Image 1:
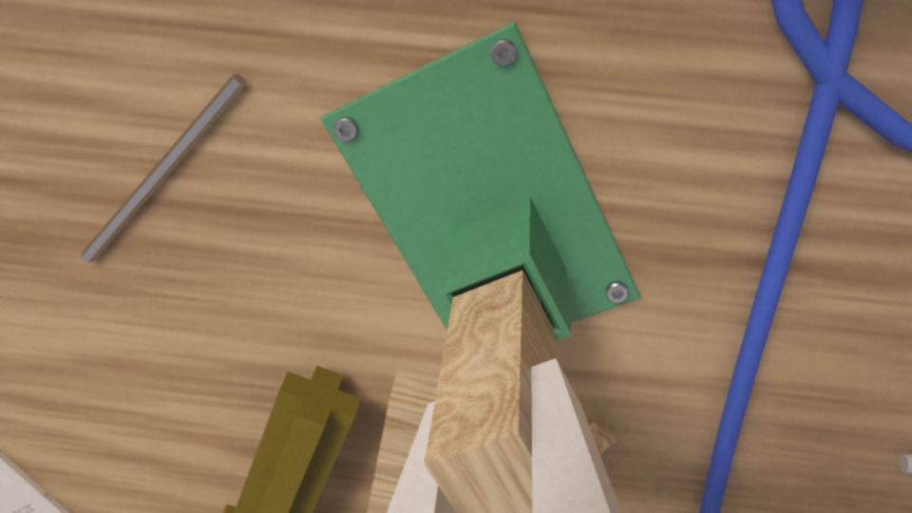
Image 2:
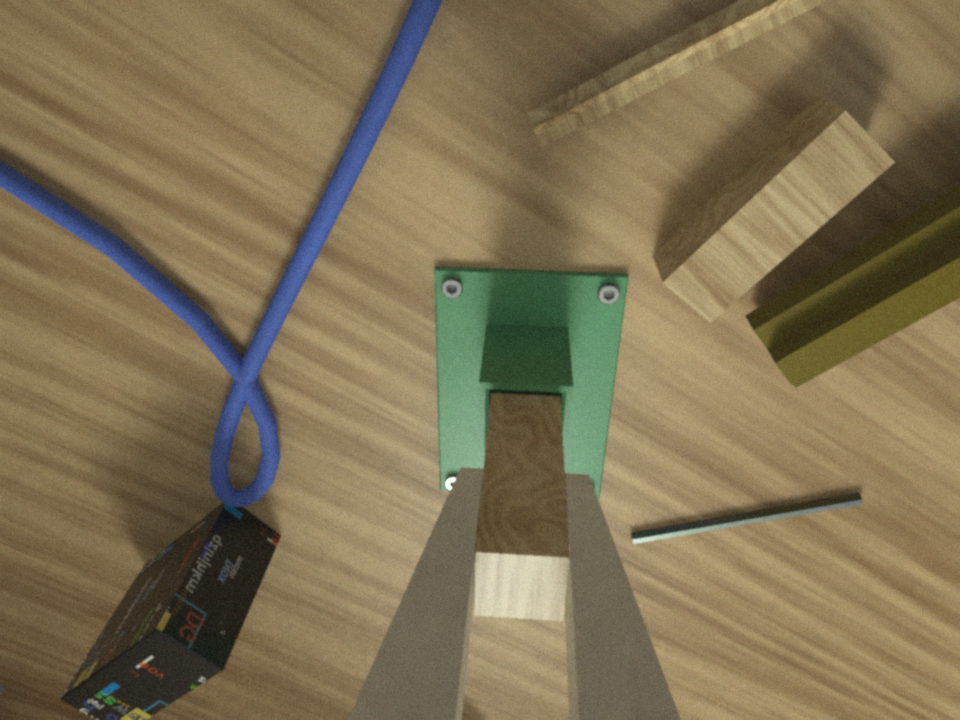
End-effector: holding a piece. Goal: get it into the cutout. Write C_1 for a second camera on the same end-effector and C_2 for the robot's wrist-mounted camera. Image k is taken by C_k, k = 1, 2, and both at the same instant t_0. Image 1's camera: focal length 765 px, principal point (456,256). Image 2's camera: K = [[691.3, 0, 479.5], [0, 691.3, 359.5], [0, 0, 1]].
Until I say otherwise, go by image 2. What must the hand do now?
It's lined up and straight, so slide it straight in.
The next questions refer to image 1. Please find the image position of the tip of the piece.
(503,313)
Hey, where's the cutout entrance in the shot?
(503,313)
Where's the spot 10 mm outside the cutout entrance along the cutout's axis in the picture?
(502,336)
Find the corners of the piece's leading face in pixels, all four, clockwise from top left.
(453,297), (522,270), (554,330), (486,354)
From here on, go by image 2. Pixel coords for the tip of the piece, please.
(524,423)
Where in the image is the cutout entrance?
(524,422)
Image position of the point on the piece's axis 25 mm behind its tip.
(522,482)
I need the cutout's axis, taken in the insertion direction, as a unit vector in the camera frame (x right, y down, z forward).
[0.07, -0.51, 0.86]
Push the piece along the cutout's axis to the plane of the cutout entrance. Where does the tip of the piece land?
(524,422)
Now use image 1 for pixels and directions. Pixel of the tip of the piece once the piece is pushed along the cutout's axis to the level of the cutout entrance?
(503,313)
